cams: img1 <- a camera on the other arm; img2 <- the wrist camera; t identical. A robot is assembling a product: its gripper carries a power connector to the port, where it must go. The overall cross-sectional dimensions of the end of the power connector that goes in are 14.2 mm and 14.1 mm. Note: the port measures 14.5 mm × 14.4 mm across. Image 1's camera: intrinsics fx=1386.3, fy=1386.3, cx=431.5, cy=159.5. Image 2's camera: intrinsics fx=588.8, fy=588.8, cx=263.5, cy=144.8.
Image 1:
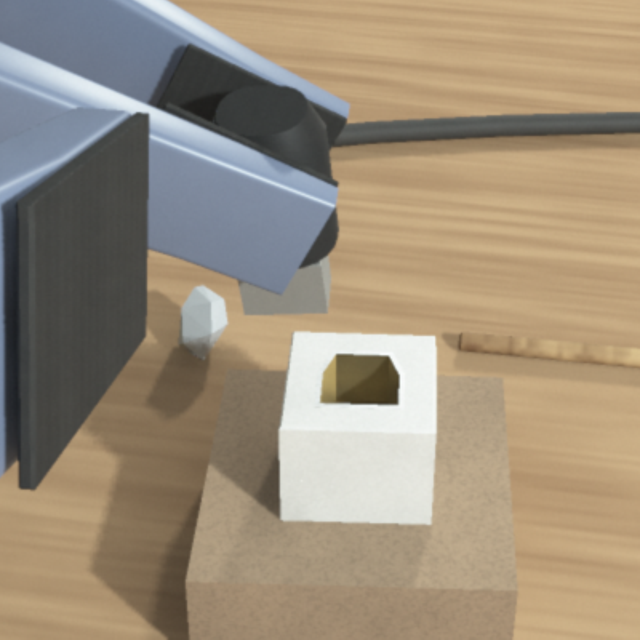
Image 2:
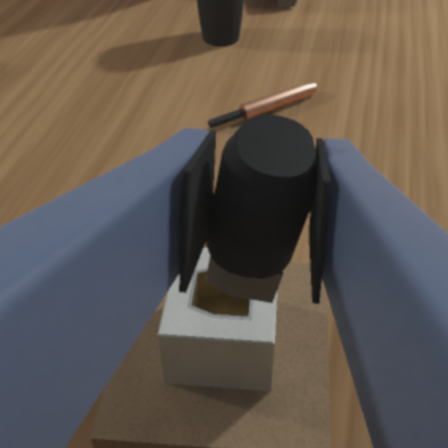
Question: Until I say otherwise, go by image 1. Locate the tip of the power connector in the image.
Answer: (290, 285)

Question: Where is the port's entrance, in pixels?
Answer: (361, 379)

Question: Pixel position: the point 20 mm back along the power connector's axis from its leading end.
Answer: (275, 198)

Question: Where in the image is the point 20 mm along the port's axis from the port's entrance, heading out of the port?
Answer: (362, 291)

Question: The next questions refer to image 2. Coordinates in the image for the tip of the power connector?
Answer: (241, 268)

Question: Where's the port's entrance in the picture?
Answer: (222, 290)

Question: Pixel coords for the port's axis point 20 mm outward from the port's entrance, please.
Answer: (221, 238)

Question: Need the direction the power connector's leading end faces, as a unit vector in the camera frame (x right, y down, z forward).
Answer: [-0.18, 0.69, 0.70]

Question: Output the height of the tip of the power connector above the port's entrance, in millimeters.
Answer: 24.9 mm

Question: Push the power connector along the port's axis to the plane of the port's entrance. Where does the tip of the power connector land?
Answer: (241, 335)

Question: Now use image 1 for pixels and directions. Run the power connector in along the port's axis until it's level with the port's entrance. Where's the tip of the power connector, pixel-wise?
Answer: (291, 397)

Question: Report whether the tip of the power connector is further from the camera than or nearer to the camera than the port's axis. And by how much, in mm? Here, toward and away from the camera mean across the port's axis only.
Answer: Nearer, 5.1 mm

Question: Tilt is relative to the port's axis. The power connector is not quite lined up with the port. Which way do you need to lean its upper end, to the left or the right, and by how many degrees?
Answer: To the right, 6°

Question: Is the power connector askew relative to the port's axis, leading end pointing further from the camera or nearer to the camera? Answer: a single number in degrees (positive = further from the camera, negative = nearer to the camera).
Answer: 9

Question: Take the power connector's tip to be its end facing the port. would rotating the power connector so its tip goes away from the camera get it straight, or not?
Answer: no

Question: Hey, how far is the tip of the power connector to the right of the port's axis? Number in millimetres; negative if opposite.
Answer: -12.6

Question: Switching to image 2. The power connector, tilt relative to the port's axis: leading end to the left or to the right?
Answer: Left

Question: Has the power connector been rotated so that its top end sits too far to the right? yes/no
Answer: yes
